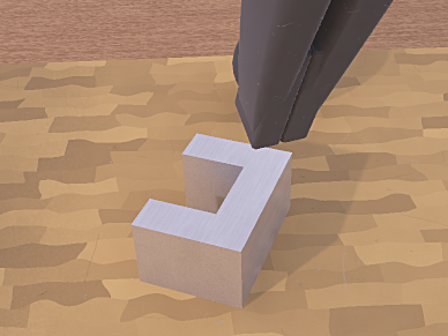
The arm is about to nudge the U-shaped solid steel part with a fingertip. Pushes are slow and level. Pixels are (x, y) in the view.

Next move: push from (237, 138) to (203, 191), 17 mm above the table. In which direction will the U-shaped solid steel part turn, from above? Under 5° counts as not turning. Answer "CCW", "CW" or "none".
CCW

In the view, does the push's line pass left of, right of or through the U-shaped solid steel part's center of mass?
Left of it

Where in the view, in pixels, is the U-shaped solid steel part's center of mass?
(226, 217)

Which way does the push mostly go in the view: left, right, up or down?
down
